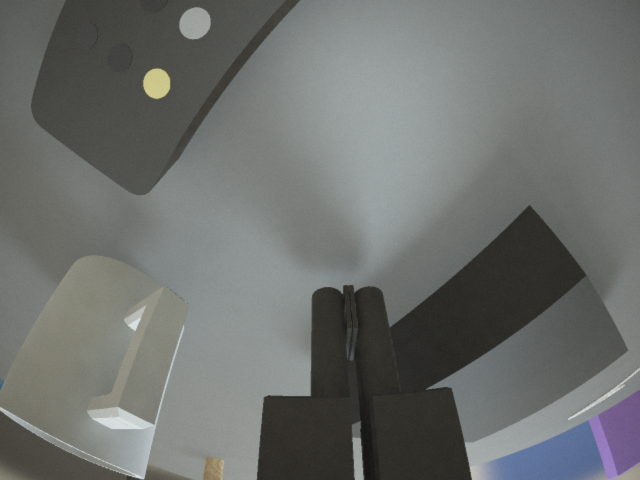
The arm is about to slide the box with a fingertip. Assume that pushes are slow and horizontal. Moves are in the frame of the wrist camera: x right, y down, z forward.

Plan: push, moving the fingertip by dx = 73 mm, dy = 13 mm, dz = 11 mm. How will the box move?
It slides, and turns clockwise by about 20° (seen from above).

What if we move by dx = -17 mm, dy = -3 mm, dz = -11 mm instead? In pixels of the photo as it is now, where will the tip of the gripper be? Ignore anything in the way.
(297, 301)
